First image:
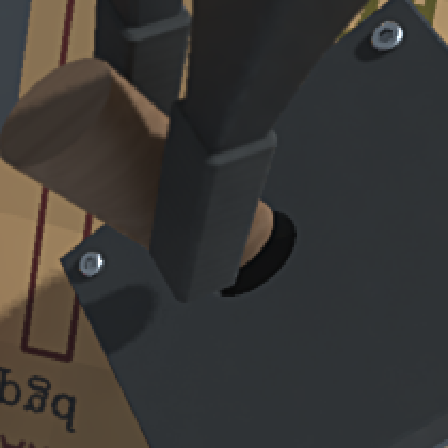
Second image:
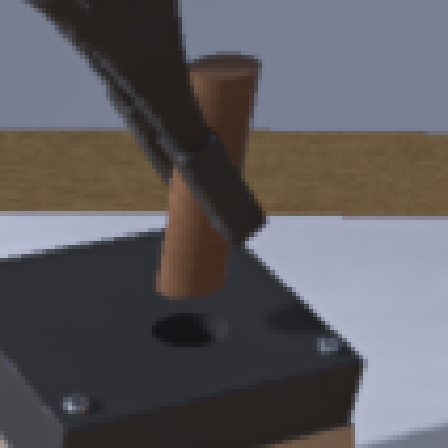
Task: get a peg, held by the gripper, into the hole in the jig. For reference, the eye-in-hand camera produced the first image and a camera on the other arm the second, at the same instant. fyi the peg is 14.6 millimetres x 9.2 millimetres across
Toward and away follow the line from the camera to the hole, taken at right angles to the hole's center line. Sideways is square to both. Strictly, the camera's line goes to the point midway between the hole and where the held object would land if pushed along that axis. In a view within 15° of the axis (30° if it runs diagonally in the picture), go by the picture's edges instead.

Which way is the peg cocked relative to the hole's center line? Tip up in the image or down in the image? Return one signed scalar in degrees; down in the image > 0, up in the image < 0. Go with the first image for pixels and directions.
+2
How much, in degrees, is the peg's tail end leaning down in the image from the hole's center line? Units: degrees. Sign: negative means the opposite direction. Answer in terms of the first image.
-2
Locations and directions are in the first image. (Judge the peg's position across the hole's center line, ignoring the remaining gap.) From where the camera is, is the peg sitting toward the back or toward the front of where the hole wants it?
front
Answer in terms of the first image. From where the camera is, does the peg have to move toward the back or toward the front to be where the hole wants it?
back
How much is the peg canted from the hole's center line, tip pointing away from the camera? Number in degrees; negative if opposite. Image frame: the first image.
+1
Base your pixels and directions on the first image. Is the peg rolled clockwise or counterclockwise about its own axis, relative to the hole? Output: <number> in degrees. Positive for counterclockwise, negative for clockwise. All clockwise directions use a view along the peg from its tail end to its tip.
+1
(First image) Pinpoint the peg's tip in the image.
[227, 240]
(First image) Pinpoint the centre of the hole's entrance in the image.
[246, 253]
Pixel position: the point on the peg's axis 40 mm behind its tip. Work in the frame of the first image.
[86, 137]
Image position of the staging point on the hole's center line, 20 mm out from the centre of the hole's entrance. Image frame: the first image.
[186, 218]
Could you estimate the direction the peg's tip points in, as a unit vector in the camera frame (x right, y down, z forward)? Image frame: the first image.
[0.54, 0.22, 0.81]
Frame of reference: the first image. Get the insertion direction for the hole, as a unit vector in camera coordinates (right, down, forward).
[0.58, 0.20, 0.79]
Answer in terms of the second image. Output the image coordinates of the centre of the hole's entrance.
[191, 329]
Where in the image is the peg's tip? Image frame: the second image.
[192, 283]
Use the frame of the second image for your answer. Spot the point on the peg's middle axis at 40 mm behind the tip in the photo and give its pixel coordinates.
[219, 99]
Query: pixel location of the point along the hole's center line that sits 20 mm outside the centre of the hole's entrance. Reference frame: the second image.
[208, 241]
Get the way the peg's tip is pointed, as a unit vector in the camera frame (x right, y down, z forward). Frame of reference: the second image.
[-0.19, 0.78, 0.60]
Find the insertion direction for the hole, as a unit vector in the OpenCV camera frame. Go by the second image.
[-0.22, 0.79, 0.57]
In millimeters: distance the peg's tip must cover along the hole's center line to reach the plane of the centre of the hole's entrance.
9.9 mm
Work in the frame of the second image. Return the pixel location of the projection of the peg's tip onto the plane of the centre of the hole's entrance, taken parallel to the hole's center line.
[184, 326]
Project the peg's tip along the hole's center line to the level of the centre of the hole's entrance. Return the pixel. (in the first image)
[255, 257]
